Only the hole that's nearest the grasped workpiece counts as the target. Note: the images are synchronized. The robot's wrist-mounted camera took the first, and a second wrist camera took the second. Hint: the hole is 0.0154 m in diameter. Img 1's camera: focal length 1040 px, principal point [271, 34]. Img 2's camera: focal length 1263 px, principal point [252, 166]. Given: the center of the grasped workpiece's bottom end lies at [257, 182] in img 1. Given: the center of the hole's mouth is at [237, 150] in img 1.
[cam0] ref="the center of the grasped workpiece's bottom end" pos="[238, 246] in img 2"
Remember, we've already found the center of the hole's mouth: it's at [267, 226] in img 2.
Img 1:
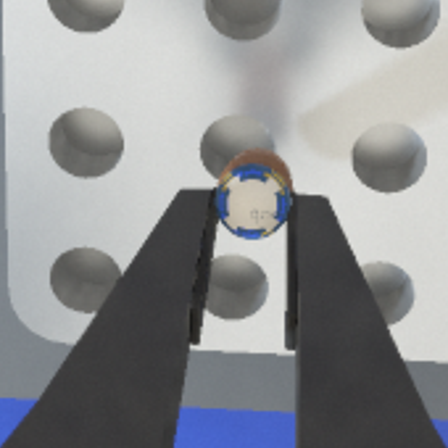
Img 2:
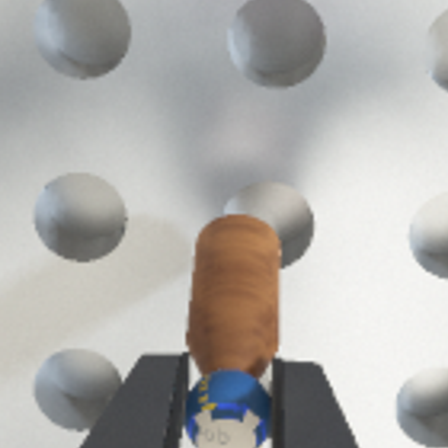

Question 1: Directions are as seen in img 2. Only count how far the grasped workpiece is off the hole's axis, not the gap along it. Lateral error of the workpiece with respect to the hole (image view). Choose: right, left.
Left
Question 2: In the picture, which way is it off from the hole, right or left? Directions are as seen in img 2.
left
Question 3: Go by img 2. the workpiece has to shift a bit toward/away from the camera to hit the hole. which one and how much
away, 0.9 mm
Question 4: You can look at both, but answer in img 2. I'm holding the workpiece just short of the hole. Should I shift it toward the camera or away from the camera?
I should shift it away from the camera.
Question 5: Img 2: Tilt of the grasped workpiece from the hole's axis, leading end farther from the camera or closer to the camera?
Closer
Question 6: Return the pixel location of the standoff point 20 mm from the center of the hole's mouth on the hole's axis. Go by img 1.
[232, 190]
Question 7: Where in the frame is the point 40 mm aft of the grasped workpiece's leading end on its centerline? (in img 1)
[252, 204]
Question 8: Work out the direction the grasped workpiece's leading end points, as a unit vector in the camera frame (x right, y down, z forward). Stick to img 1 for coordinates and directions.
[0.01, 0.06, 1.00]
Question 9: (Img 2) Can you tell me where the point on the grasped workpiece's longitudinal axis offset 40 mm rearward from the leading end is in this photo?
[226, 437]
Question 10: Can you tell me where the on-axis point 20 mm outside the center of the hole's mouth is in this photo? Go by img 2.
[267, 267]
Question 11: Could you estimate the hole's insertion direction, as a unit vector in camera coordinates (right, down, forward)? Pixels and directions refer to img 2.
[0.02, -0.26, 0.97]
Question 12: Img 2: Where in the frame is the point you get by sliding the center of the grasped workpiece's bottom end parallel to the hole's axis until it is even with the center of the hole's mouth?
[240, 220]
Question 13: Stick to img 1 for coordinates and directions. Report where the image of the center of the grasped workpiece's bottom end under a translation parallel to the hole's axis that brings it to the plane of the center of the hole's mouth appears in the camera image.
[259, 155]
